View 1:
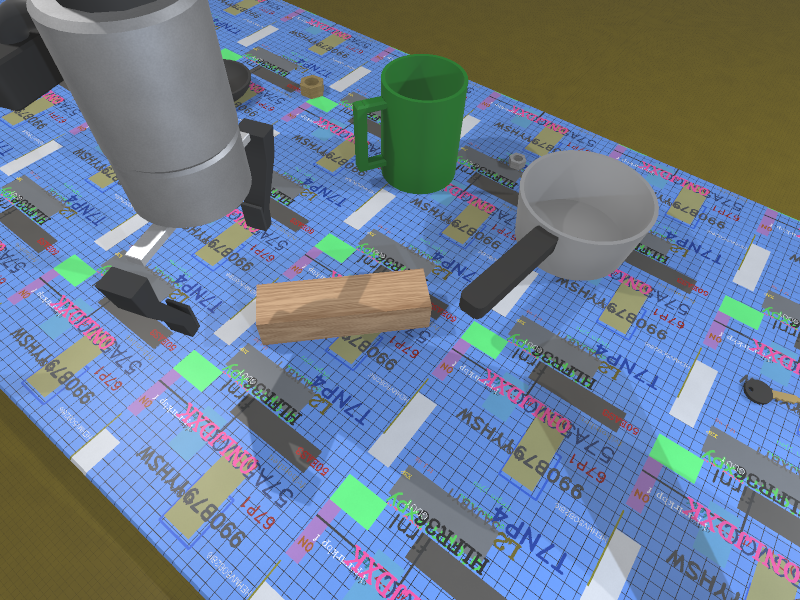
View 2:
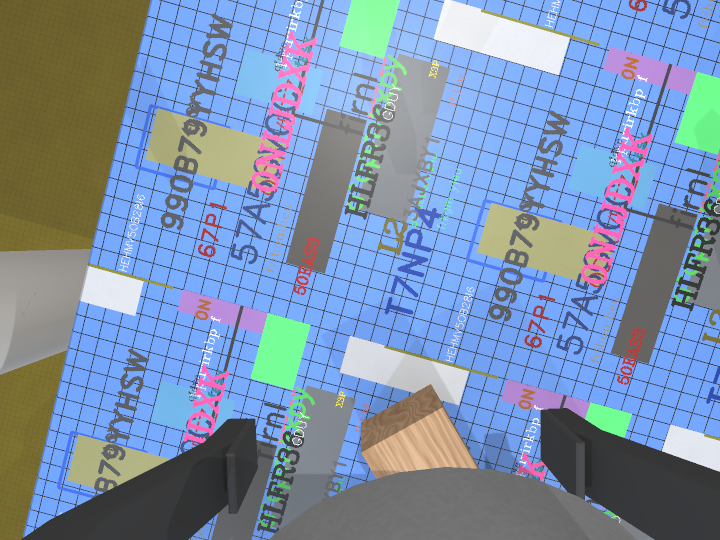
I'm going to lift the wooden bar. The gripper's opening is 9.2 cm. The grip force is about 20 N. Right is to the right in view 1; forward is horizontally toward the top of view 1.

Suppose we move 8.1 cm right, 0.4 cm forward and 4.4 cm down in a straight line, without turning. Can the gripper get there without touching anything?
Yes
